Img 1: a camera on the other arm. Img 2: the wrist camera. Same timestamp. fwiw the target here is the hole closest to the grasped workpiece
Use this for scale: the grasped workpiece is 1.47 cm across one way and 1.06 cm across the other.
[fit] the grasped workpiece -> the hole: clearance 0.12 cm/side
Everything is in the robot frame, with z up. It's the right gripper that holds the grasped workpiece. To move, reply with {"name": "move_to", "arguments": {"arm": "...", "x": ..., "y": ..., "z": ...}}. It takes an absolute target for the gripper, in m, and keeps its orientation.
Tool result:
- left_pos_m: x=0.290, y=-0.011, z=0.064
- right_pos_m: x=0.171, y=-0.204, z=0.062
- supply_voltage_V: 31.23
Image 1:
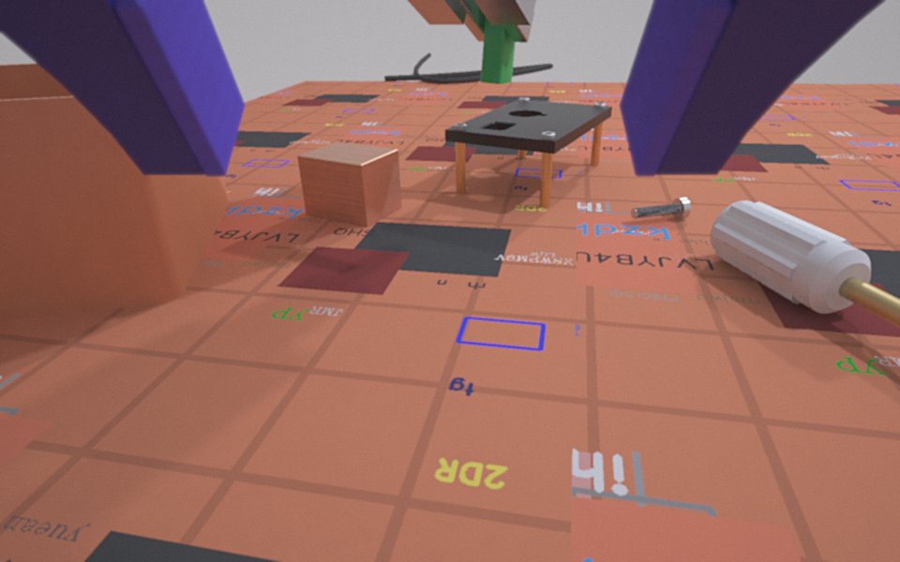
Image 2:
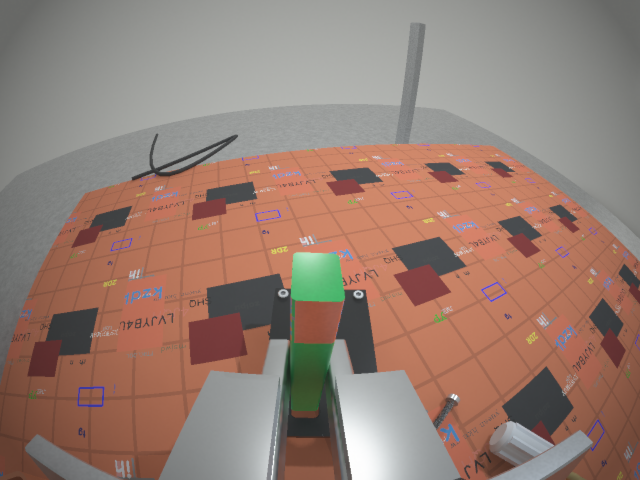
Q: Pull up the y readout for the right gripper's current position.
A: -0.204 m

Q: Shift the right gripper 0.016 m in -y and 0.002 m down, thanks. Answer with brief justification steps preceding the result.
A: Now at x=0.171, y=-0.204, z=0.062
Move by x=0.000, y=-0.016, z=-0.002
x: 0.171 + 0.000 = 0.171
y: -0.204 - 0.016 = -0.220
z: 0.062 - 0.002 = 0.060
Answer: {"name": "move_to", "arguments": {"arm": "right", "x": 0.171, "y": -0.220, "z": 0.060}}
